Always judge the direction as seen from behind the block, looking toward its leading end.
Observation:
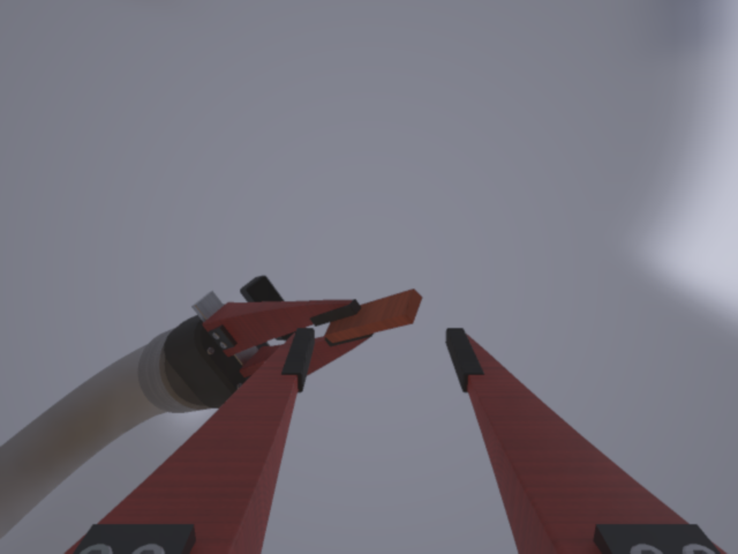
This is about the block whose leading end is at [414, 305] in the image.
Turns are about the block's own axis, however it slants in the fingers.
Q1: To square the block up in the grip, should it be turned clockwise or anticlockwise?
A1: Anticlockwise

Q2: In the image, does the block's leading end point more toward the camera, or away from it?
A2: Toward

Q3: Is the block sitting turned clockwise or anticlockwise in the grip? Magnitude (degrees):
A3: Clockwise, 15 degrees
